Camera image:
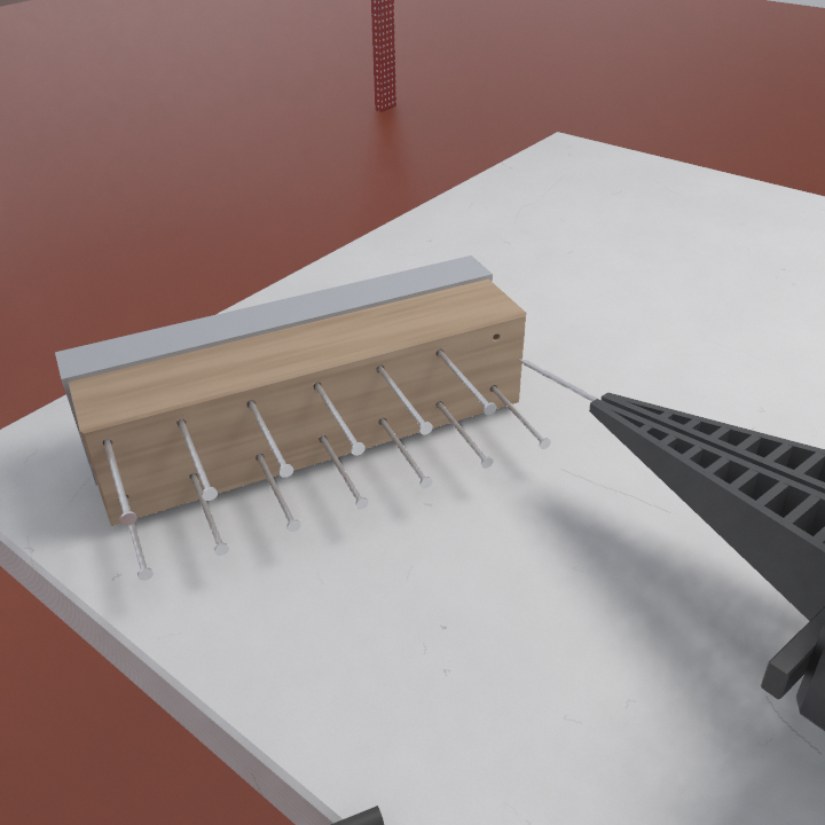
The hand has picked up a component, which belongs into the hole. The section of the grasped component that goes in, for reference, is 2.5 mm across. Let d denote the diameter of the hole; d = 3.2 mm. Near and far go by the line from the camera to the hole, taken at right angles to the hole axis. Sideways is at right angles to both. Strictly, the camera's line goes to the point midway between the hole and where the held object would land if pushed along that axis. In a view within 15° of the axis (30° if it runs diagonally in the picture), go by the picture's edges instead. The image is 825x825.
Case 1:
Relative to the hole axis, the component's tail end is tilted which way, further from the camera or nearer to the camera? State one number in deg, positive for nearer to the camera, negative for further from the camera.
-8
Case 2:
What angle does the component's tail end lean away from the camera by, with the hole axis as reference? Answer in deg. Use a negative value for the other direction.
+8
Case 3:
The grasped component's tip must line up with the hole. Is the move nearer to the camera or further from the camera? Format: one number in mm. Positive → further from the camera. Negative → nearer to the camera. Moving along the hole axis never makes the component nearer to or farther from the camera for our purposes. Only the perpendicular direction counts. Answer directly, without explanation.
0
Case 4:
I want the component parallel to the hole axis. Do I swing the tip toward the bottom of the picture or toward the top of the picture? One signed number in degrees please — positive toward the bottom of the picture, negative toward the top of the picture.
-13
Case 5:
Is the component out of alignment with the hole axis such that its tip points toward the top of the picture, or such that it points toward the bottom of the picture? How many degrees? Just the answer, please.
Down, 13°
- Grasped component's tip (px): (519, 359)
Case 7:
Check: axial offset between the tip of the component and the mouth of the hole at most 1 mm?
No
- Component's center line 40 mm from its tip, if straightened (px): (571, 410)
